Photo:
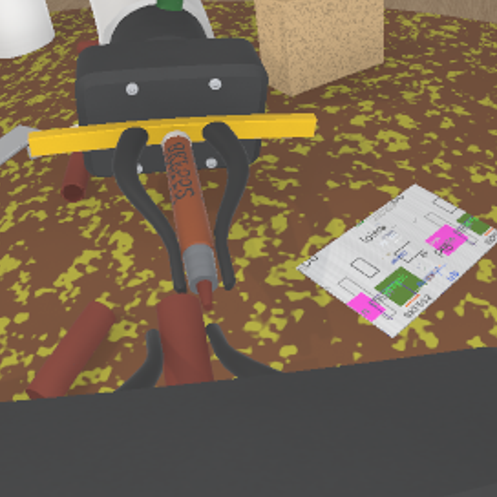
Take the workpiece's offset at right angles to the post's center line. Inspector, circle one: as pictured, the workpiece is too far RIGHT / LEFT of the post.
Left

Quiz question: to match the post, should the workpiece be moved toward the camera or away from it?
Away from it

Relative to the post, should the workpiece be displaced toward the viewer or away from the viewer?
Away from the viewer

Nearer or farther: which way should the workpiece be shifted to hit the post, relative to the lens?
Farther
